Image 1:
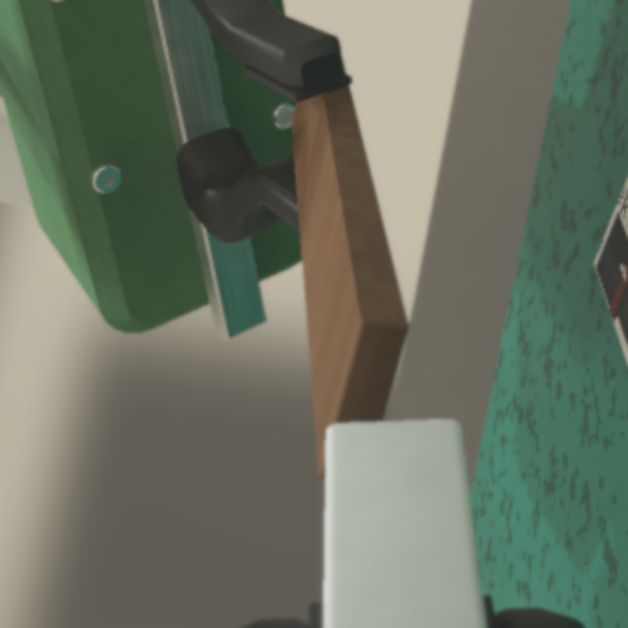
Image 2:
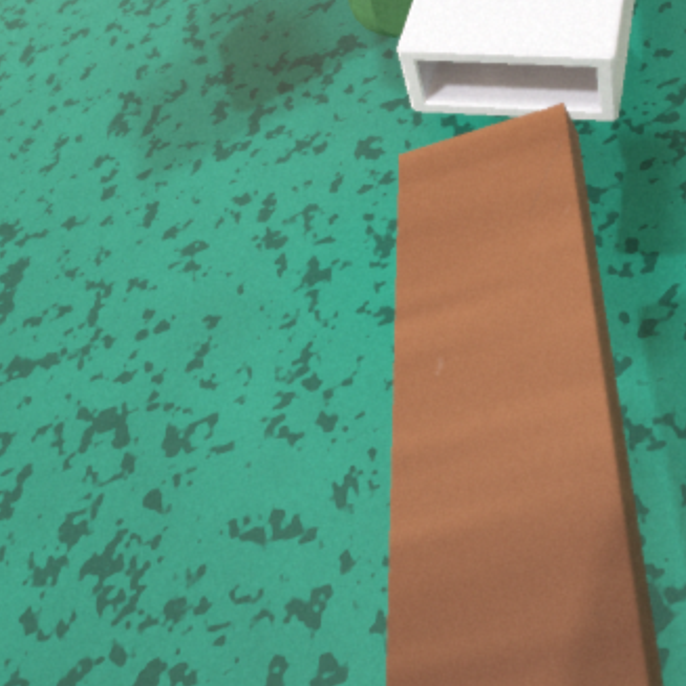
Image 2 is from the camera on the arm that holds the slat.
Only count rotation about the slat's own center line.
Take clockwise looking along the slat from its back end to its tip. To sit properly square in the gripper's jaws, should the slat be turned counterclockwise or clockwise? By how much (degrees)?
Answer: Clockwise, 21°

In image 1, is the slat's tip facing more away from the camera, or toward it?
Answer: Toward

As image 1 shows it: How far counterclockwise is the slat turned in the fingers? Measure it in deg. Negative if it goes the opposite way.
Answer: -21

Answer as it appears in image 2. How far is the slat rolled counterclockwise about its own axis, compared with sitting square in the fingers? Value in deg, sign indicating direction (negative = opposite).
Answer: 21

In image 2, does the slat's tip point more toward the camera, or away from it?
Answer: Away

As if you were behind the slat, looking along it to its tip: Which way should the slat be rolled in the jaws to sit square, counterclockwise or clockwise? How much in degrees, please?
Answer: Clockwise, 21°
